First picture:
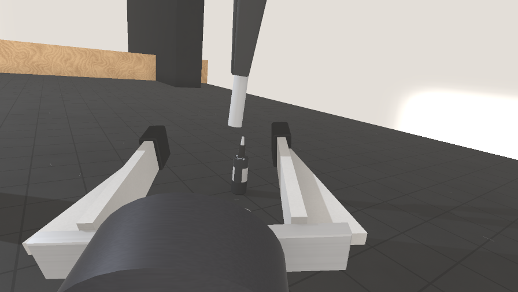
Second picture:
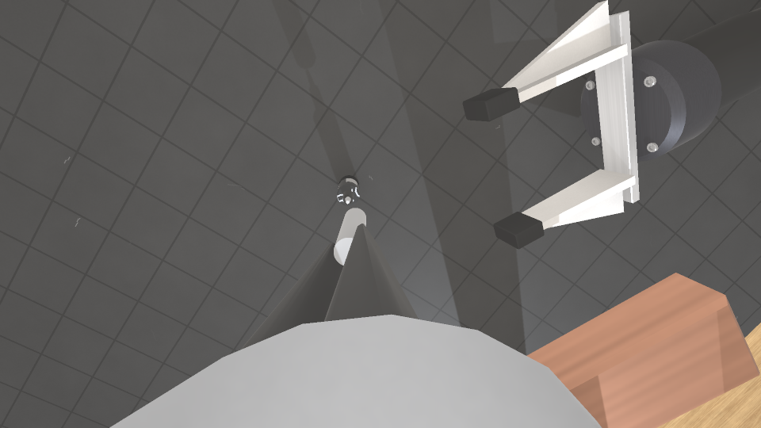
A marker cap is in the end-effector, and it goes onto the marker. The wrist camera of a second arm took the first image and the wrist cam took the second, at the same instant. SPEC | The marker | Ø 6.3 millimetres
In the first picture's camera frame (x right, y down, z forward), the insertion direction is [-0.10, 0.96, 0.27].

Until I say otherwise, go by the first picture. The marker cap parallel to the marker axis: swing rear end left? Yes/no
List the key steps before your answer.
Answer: Leading end at [234, 125]
30 mm back along its center line: [239, 89]
If it were straight, that would be at [237, 89]
The difference has a component of 2.2 px right
At about 1.25 px/mm, that's 2.2 / 1.25 = 1.8 mm
Its rear end leans asin(1.8 / 30) = 3° that way, so its leading end points left
=> yes
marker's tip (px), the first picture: [243, 136]
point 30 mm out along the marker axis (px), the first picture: [246, 101]
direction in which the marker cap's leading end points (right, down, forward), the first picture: [-0.15, 0.96, 0.23]
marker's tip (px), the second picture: [347, 202]
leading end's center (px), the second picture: [355, 218]
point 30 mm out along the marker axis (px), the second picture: [346, 217]
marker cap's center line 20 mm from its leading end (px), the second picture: [353, 228]
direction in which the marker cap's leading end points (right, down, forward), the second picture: [-0.02, -0.22, 0.97]
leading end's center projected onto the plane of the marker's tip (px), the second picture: [355, 213]
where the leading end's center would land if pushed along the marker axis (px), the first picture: [233, 136]
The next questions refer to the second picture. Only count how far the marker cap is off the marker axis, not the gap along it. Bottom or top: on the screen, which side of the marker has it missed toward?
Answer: bottom
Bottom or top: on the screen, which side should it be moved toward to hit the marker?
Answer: top
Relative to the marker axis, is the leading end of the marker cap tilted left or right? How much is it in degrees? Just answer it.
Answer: right, 3°
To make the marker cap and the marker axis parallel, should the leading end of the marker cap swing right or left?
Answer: left
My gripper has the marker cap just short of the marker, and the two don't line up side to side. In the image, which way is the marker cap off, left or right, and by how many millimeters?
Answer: Right, 4.0 mm
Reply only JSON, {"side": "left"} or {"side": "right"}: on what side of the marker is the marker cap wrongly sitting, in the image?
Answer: {"side": "right"}
